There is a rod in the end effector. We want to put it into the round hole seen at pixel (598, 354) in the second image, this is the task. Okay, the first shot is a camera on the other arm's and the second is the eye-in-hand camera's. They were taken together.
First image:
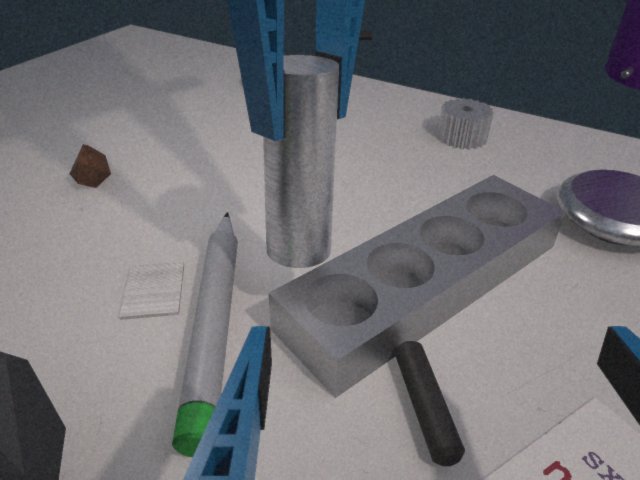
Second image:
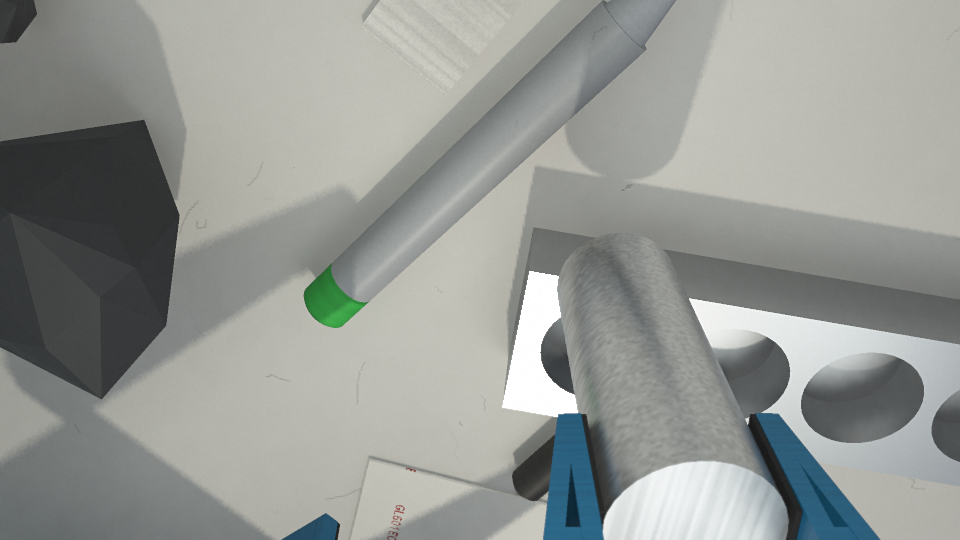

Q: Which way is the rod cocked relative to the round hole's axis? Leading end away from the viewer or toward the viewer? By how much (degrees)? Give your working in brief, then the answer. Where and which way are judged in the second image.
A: Leading end at [616, 287]
50 mm back along its center line: [662, 432]
If it were straight, that would be at [629, 448]
The difference has a component of 13.5 px toward the viewer
At about 4.63 px/mm, that's 13.5 / 4.63 = 2.9 mm
Its tail end leans asin(2.9 / 50) = 3° that way, so its leading end points away from the viewer
Answer: away, 3°

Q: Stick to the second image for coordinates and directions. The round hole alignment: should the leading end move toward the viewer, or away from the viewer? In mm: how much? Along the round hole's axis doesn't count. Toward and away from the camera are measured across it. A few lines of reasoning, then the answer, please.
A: The second image: leading end at [616, 287], round hole at [598, 354]
The first image: leading end at [298, 249], round hole at [341, 298]
Let g be the gap along the axis, d the offset away from the second image's camera, and s the offset to the right in the second image
s ≈ 5.0 mm
In the second image it looks -14.3 mm out along the axis: 0.6 g + 0.8 d - 0.02 s = -14.3
In the first image it looks 18.5 mm out along the axis: 0.71 g - 0.38 d + 0.6 s = 18.5
Solving: g = 8.8 mm, d = -24.3 mm
Answer: away, 24.3 mm

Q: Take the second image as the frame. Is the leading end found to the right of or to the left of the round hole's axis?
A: right

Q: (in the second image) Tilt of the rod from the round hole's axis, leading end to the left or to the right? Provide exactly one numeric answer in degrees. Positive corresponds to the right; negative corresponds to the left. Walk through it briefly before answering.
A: Leading end at [616, 287]
50 mm back along its center line: [662, 432]
If it were straight, that would be at [629, 448]
The difference has a component of 33.5 px to the right
At about 6.25 px/mm, that's 33.5 / 6.25 = 5.4 mm
Its tail end leans asin(5.4 / 50) = 6° that way, so its leading end points to the left
Answer: -6
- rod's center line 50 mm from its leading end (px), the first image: [299, 129]
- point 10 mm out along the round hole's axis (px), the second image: [599, 380]
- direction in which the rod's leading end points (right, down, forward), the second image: [0.00, -0.45, 0.89]
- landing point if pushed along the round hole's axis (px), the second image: [614, 266]
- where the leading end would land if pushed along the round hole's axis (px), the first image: [299, 266]

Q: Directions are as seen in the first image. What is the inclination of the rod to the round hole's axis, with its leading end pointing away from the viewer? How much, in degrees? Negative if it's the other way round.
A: -7

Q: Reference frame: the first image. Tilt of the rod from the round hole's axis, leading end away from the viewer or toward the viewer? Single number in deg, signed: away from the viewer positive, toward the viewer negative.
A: -7

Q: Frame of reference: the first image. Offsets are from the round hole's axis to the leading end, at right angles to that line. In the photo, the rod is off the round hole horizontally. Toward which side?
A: The left side

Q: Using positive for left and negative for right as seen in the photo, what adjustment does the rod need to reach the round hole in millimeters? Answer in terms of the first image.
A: -16.7 mm

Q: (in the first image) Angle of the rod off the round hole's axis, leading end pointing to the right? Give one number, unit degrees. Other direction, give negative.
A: -1

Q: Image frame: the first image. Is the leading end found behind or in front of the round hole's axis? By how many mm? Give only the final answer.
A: behind, 18.3 mm

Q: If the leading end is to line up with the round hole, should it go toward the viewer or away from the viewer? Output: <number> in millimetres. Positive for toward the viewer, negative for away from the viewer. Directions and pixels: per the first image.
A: 18.3
